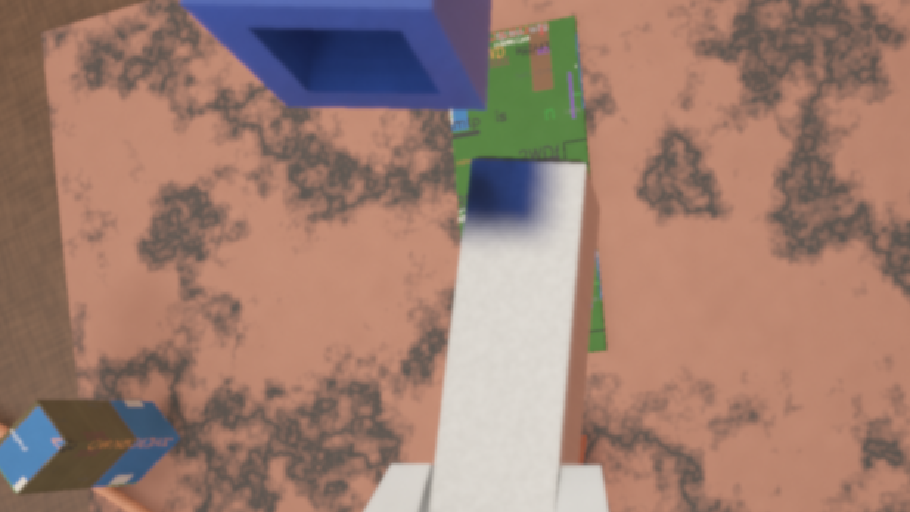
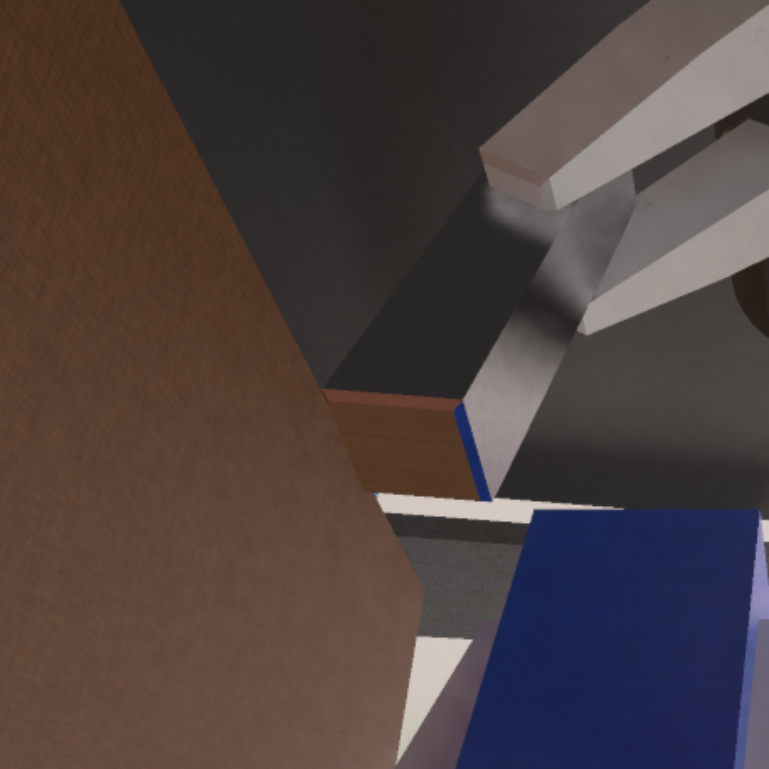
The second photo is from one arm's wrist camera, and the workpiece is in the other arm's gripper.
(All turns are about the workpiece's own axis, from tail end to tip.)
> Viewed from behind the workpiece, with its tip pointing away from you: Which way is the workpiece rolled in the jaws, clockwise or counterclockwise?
counterclockwise

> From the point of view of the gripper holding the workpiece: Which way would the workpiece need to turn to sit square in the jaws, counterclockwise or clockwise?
clockwise
